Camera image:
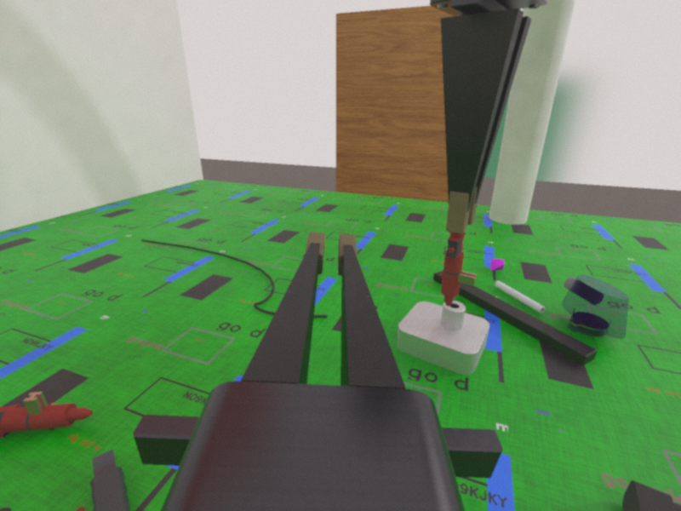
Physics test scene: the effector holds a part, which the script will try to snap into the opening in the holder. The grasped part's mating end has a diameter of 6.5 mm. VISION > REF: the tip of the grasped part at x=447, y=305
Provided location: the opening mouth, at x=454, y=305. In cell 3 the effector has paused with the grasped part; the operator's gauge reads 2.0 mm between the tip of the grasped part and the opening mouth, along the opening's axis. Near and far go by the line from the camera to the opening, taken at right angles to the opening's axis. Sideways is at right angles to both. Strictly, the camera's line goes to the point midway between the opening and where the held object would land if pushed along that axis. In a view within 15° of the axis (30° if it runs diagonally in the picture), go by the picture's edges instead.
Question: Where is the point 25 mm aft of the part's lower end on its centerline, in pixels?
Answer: x=451, y=276
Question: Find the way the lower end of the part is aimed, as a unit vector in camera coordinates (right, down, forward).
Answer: [0.03, 0.90, 0.44]
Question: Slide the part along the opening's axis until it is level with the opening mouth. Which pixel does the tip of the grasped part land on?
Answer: x=447, y=307
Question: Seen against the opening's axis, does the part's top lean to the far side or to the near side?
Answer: Near side
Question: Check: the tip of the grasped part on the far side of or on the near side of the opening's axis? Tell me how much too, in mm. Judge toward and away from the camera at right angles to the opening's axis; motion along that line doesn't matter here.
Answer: 4 mm to the near side
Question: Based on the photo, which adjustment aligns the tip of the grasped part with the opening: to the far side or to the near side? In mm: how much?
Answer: 4 mm to the far side
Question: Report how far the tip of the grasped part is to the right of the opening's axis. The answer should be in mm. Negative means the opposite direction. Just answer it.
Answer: -5
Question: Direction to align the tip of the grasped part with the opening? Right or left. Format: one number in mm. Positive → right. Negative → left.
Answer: +5
